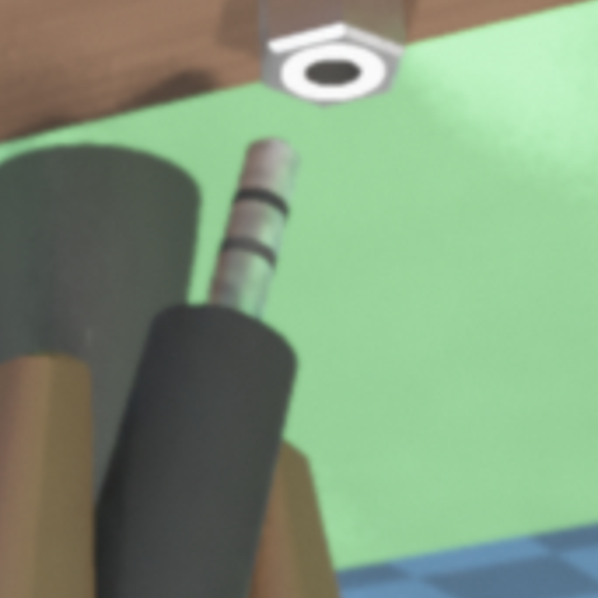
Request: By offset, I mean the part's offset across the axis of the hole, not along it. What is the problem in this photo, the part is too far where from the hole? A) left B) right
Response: A
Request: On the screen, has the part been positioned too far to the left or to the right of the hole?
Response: It has been positioned too far to the left.
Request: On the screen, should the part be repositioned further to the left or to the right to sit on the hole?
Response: It should be repositioned further to the right.
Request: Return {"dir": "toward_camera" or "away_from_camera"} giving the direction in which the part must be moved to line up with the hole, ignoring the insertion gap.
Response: {"dir": "toward_camera"}
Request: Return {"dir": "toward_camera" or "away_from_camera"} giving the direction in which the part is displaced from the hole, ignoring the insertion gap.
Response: {"dir": "away_from_camera"}
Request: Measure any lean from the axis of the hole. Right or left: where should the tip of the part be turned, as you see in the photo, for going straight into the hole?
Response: left
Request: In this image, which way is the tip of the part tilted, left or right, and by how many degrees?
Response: Right, 13 degrees
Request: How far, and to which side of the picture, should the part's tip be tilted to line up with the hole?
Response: 13° to the left
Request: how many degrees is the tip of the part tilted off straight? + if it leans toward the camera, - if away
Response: -9°
